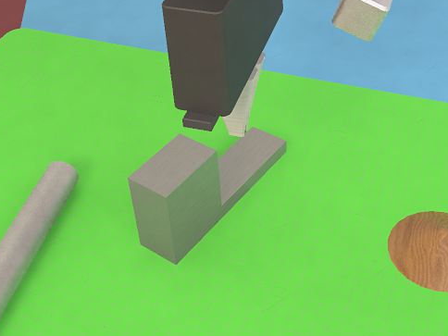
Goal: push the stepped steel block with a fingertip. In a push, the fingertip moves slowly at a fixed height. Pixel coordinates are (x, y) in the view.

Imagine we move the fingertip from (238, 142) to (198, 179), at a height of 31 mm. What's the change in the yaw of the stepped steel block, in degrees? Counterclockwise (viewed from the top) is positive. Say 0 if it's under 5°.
0
